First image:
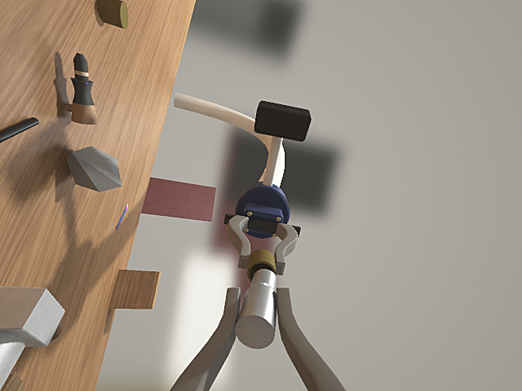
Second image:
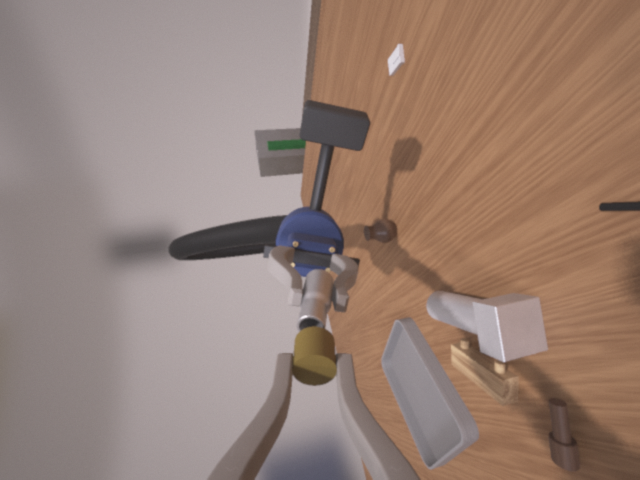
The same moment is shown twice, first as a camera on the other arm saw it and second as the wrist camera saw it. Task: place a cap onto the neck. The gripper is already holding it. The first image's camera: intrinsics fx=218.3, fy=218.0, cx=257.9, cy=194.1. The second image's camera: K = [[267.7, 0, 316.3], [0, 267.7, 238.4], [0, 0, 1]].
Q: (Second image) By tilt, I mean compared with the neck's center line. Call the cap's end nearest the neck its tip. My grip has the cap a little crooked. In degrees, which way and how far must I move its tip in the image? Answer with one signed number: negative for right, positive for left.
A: -7°
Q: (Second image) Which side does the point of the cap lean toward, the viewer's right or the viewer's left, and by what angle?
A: The viewer's left, 7°
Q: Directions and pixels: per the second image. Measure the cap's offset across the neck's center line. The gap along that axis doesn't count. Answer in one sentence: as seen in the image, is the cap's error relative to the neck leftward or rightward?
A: Its error is rightward.
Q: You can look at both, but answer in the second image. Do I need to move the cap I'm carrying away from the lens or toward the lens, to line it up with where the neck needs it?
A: I need to move it toward the lens.
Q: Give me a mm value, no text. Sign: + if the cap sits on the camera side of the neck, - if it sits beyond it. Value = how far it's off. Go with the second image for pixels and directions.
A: -1
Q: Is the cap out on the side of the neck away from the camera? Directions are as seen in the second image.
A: Yes
